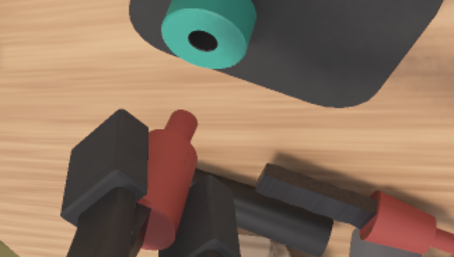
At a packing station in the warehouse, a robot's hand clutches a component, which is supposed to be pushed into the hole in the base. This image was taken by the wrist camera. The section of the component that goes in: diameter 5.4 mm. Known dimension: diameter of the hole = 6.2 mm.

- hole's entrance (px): (202, 41)
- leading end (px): (184, 119)
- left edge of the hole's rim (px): (188, 36)
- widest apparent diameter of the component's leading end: 29 px
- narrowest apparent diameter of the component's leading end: 19 px
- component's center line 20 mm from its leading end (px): (145, 201)
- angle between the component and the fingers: 22.7°
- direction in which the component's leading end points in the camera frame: [0.36, -0.64, 0.68]
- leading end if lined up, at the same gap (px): (172, 123)
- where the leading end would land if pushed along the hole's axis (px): (214, 36)

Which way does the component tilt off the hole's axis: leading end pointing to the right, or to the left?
right

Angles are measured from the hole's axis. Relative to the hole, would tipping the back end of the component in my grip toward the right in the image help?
Yes

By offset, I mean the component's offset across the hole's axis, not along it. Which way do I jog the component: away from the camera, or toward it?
away

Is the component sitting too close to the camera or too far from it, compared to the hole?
Too close

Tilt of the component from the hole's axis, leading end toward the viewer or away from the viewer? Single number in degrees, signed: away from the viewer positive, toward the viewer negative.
9.0

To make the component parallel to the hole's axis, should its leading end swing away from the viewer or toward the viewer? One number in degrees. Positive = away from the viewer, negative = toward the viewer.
-9.0

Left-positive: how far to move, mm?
1.9 mm
